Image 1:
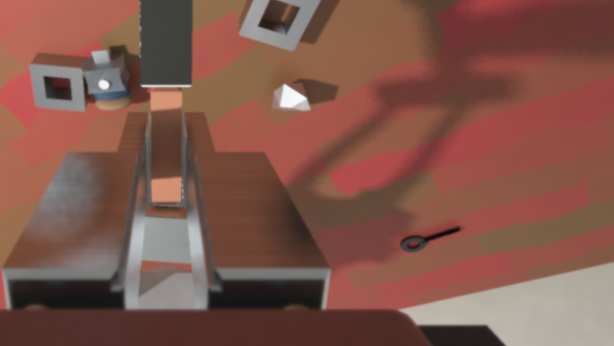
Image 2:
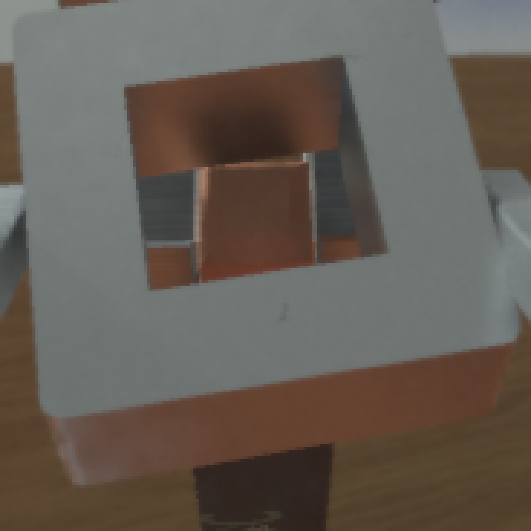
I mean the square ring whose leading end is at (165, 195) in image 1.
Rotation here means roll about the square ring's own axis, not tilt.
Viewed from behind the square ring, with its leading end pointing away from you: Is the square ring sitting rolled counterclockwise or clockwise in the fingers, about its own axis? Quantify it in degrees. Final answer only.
counterclockwise, 8 deg
